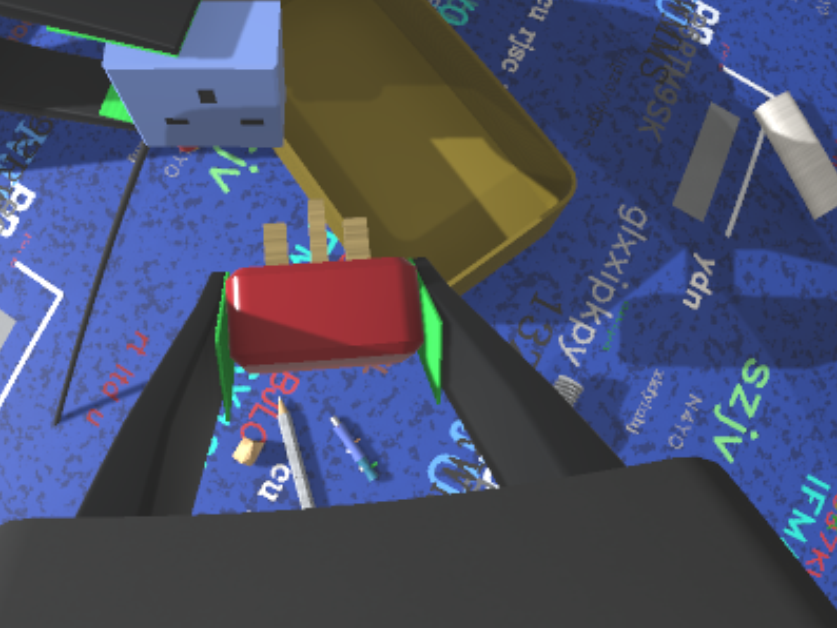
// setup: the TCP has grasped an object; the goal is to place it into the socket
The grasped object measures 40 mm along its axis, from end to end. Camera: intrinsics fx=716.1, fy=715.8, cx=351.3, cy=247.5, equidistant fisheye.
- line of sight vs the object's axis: 73.4 degrees
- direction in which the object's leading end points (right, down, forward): [-0.09, -0.97, 0.23]
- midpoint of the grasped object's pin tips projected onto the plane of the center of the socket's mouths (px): [317, 109]

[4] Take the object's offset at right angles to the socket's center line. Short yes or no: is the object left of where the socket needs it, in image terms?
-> No

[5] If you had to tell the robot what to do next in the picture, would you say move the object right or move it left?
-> I'd say move it left.
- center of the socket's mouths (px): [210, 108]
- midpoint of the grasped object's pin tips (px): [314, 211]

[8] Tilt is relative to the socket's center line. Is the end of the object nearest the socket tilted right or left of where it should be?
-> left

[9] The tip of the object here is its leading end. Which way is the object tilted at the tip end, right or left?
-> Left
